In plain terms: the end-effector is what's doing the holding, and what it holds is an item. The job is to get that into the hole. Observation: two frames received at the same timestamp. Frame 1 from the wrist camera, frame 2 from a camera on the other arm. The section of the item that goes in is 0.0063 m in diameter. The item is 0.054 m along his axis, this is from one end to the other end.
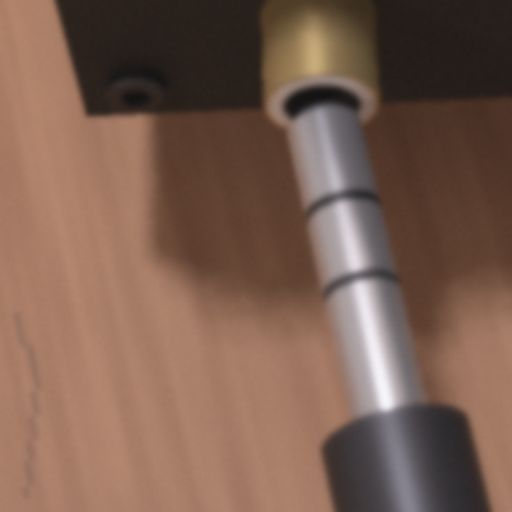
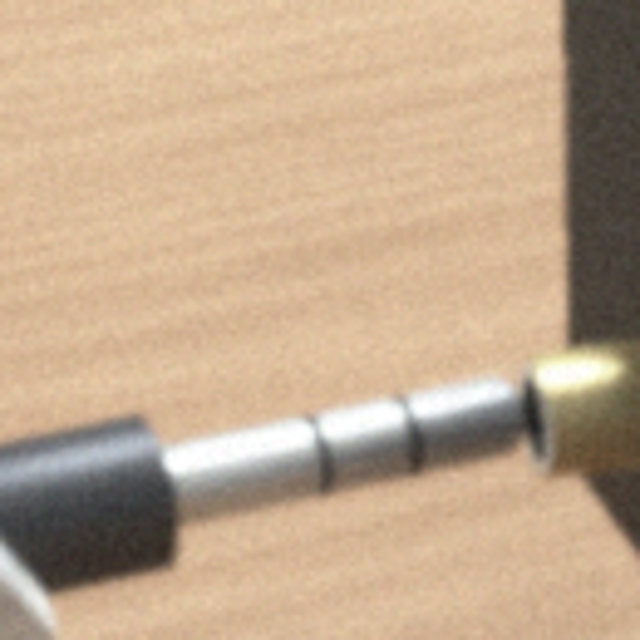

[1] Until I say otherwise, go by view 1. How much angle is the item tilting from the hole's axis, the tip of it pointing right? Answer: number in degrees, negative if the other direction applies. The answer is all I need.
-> -9
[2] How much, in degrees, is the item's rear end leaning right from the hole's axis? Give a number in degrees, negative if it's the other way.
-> 9
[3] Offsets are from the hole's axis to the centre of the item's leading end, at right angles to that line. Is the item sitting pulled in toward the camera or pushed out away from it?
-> Pulled in toward the camera, 0.7 mm.
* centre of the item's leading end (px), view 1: (321, 118)
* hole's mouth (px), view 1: (321, 105)
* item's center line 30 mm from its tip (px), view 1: (395, 436)
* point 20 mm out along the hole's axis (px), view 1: (329, 314)
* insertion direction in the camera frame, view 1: [-0.03, -0.91, 0.41]
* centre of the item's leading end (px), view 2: (512, 413)
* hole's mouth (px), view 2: (534, 418)
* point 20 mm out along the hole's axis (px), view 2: (286, 454)
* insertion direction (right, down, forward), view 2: [0.98, -0.15, 0.15]
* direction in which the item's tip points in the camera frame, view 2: [0.93, -0.22, 0.29]
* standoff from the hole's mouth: 1.8 mm
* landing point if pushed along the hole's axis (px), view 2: (534, 410)
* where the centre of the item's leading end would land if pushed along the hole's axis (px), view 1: (321, 101)
